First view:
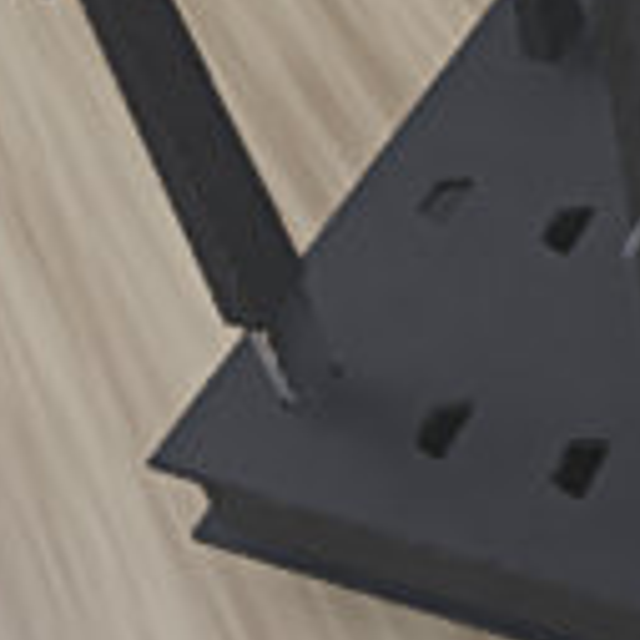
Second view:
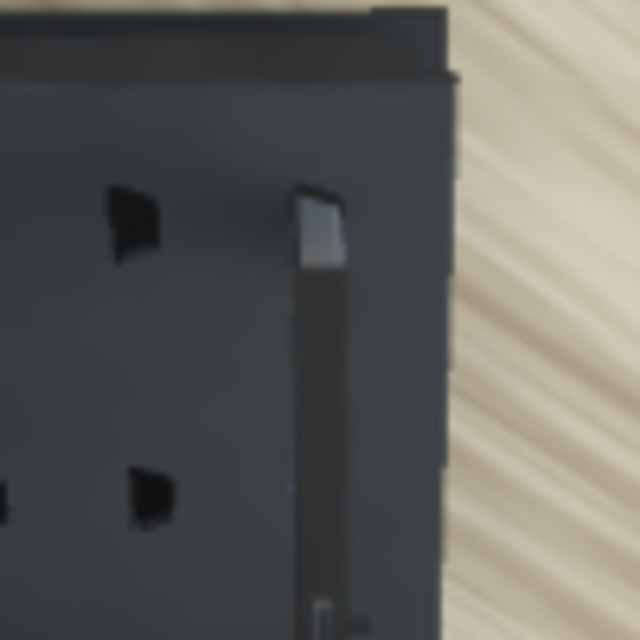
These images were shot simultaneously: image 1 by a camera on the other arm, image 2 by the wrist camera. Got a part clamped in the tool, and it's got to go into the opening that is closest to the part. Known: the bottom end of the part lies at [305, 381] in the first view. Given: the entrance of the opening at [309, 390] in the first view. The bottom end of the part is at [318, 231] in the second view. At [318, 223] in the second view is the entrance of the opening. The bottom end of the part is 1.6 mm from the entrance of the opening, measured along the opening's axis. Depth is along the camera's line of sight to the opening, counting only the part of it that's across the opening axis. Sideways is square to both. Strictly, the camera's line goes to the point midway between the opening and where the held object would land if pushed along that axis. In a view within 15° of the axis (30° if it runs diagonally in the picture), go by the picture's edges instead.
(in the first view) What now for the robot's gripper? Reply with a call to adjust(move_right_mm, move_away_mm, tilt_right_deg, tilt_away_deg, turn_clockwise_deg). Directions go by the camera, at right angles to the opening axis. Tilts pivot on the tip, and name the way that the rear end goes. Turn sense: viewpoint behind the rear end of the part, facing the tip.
adjust(0.0, 0.0, 0, 0, 0)
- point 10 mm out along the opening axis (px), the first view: [284, 335]
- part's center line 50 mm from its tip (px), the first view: [151, 52]
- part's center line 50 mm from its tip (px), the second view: [321, 568]
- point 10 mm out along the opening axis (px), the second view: [318, 276]
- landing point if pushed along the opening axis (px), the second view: [318, 223]
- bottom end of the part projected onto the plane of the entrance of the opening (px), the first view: [309, 390]

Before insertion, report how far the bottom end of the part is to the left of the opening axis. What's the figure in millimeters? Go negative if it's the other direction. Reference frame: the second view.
0
